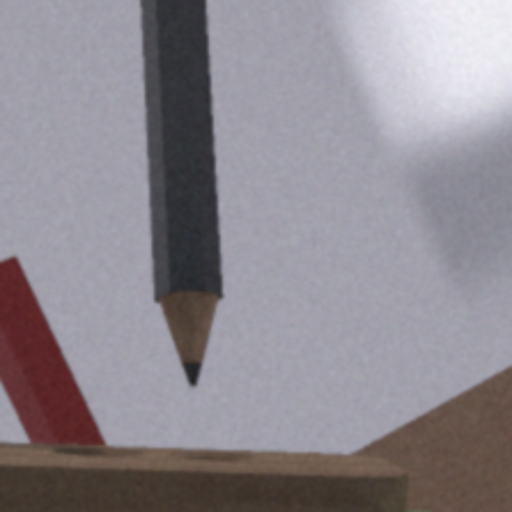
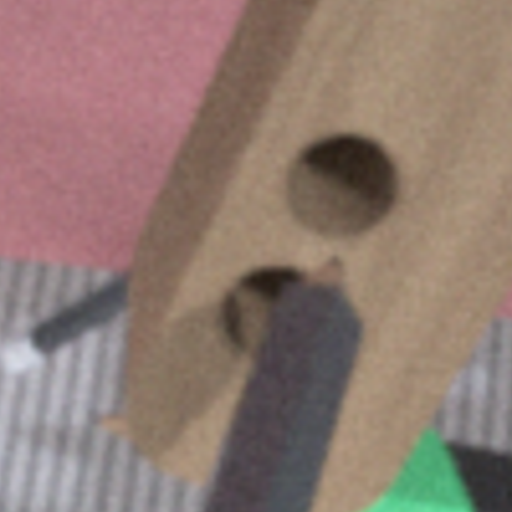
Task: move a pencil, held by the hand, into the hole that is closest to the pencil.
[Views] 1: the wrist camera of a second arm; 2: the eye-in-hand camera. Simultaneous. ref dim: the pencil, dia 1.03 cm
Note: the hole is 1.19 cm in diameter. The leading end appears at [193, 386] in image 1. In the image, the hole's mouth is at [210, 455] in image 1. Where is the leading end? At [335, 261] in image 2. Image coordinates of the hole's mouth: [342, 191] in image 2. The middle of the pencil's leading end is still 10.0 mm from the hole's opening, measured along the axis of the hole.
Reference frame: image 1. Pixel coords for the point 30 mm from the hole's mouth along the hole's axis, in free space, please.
[217, 248]

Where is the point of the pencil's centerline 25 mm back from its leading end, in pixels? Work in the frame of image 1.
[184, 222]

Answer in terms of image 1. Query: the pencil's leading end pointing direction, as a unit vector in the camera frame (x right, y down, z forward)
[0.06, 0.99, -0.15]

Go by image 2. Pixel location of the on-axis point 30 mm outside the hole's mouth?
[360, 341]

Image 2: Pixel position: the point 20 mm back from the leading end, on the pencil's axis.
[302, 363]

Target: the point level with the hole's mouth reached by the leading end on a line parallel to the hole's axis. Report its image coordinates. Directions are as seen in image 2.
[330, 213]

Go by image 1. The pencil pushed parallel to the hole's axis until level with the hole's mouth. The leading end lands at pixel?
[191, 454]

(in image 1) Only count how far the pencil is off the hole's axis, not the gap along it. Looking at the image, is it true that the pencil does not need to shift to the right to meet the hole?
No

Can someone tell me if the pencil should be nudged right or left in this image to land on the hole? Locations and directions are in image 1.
It should be nudged right.

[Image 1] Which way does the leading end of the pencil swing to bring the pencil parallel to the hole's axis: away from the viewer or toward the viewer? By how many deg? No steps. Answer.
Away, 11.4°

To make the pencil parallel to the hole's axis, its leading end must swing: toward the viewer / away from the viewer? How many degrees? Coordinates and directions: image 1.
Away, 11.4°

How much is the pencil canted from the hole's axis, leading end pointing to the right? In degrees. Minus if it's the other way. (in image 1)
4.9

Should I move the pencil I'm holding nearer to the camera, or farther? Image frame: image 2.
I should move it nearer.
